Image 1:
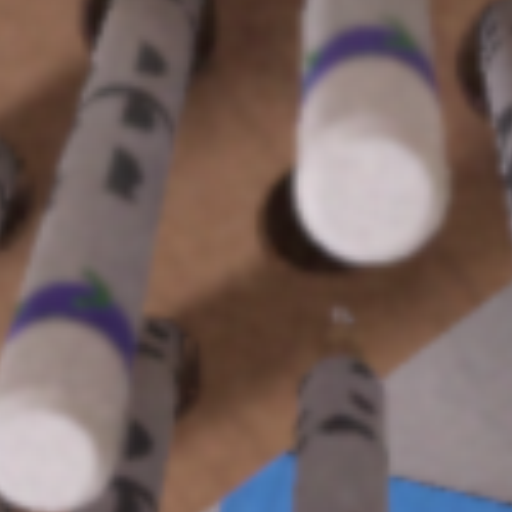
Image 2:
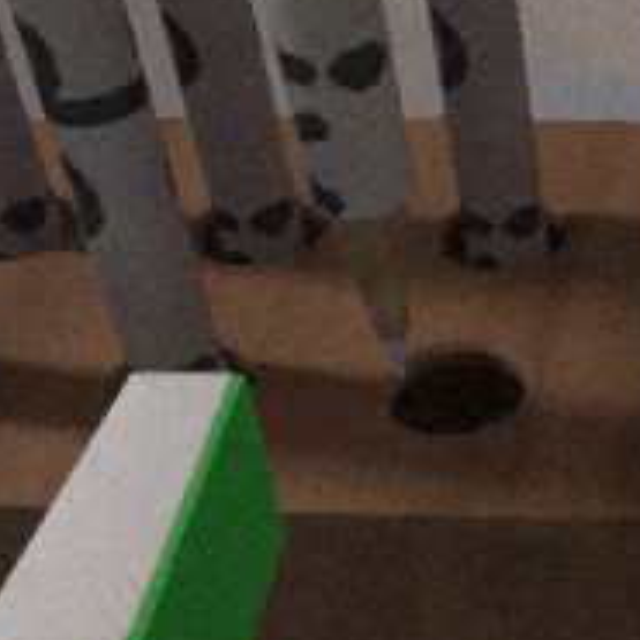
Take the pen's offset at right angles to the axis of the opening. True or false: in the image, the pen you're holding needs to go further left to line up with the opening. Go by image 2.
False
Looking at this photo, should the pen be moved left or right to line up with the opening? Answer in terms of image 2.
It should be moved right.
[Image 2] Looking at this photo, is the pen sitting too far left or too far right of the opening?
It's sitting too far left.
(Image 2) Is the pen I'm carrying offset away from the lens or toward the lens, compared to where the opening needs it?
It's offset toward the lens.
